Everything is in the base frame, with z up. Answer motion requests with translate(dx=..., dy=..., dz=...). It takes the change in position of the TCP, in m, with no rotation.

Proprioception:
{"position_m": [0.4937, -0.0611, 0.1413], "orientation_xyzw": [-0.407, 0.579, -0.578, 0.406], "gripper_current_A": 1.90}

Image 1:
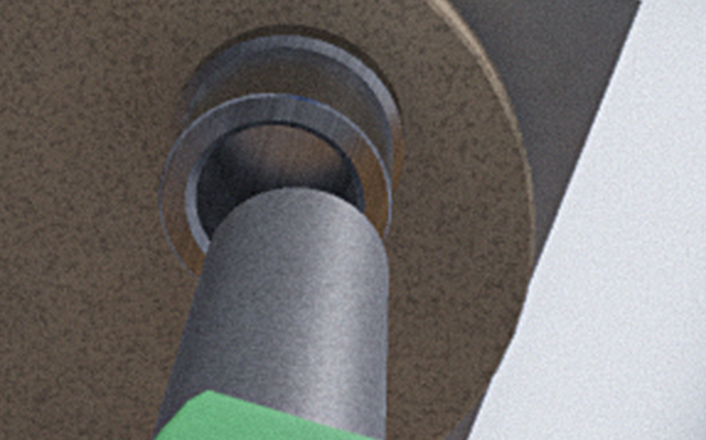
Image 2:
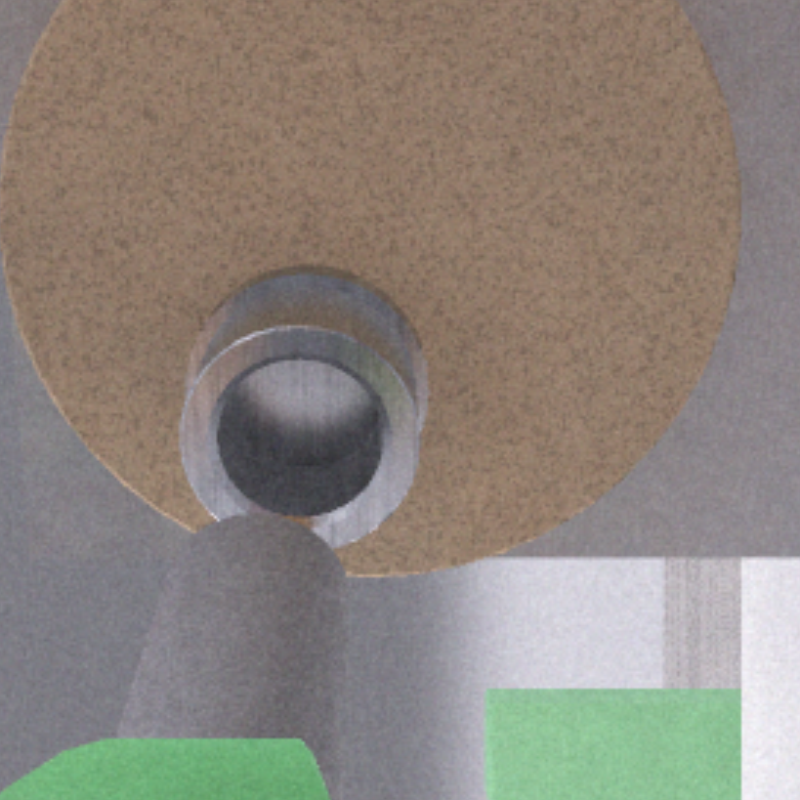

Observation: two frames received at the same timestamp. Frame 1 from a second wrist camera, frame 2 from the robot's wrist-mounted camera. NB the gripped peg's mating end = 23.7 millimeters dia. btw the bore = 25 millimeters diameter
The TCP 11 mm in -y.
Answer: translate(dx=0.0000, dy=-0.0110, dz=0.0000)
